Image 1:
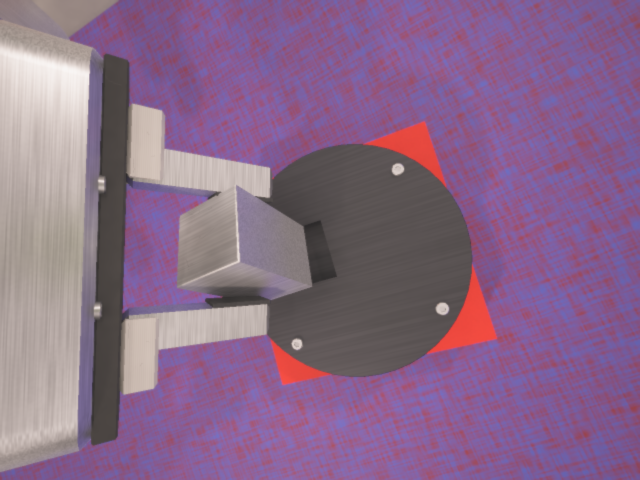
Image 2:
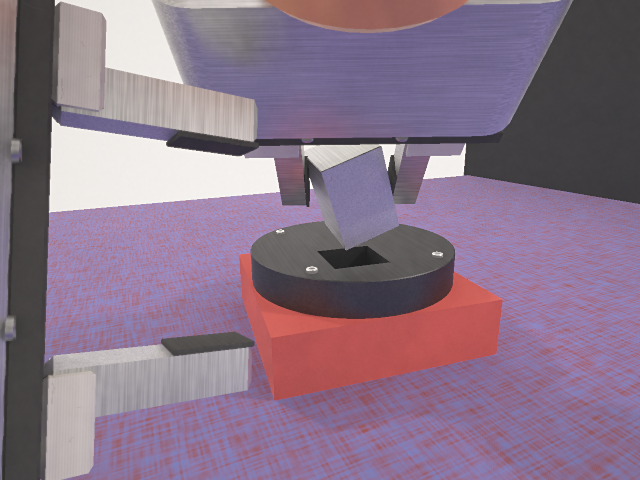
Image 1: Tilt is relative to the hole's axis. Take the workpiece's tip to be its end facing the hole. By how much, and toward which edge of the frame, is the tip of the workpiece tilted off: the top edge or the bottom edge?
17° toward the bottom edge
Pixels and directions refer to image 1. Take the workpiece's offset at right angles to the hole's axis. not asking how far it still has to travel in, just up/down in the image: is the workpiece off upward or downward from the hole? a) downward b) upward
a
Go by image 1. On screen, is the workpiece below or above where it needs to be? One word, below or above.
below
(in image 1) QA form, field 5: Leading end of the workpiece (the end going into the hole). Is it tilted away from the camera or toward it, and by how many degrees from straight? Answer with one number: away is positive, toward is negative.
-17°
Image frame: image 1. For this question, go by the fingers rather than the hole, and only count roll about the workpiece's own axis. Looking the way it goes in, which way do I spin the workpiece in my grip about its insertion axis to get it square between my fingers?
Clockwise
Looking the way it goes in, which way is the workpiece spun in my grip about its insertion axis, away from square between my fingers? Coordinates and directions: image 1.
Counterclockwise
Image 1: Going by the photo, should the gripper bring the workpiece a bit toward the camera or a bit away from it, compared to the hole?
A bit toward the camera, 4.3 mm.
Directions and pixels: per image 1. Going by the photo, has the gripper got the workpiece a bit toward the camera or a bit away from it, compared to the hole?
A bit away from the camera, 4.3 mm.
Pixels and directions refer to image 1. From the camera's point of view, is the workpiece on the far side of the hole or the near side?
The far side
